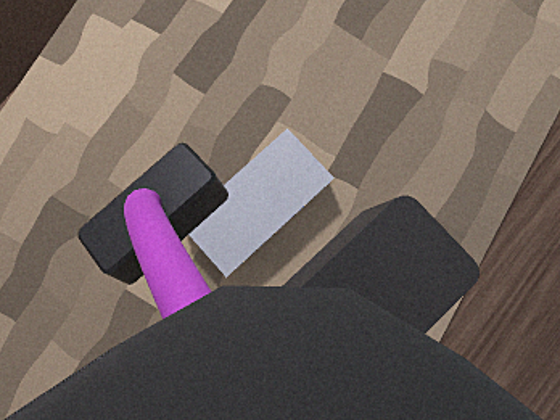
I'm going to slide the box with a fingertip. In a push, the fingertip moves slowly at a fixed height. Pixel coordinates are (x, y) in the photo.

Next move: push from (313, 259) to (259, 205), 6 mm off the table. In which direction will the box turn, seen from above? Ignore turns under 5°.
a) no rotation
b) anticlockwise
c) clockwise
a
